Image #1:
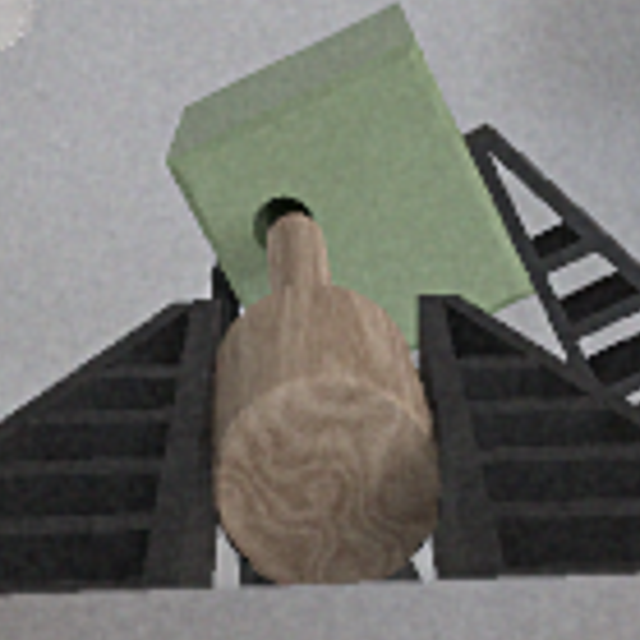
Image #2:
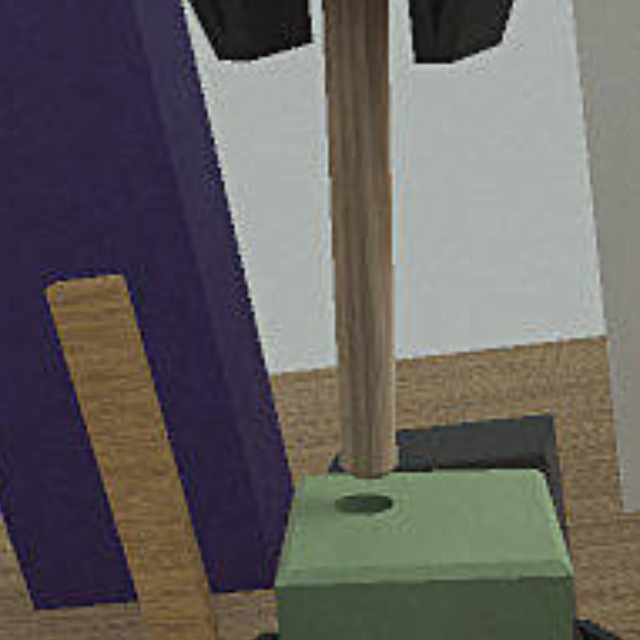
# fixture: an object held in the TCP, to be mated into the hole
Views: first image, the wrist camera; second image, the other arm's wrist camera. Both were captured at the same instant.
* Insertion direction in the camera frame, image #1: [-0.06, -0.35, 0.93]
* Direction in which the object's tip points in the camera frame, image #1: [-0.10, -0.35, 0.93]
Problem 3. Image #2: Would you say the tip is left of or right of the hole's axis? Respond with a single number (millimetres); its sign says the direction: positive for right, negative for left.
0.9
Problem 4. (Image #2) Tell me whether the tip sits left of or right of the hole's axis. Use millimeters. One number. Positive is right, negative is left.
0.9
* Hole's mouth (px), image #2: (363, 504)
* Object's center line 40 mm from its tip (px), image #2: (357, 82)
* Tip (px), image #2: (369, 473)
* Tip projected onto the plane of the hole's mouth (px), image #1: (295, 231)
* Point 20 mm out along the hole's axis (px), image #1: (282, 274)
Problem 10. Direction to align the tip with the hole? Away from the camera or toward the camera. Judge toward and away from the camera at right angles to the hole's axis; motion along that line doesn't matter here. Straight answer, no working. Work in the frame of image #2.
Away
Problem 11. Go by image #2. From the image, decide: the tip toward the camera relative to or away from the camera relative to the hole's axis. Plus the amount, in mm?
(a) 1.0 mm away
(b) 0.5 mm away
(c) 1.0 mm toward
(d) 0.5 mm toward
c
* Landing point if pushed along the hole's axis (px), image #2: (371, 506)
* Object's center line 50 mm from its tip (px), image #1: (315, 386)
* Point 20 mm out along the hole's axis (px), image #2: (351, 327)
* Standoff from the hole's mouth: 3.9 mm
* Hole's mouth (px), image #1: (284, 227)
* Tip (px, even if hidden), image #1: (295, 239)
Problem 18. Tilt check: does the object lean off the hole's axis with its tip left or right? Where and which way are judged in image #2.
Left
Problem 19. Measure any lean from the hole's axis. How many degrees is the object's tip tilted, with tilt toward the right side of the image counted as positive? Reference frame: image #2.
-2°
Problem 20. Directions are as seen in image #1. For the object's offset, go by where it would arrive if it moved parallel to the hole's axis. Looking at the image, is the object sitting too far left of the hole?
No
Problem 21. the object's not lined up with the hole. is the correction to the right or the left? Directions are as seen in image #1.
to the left
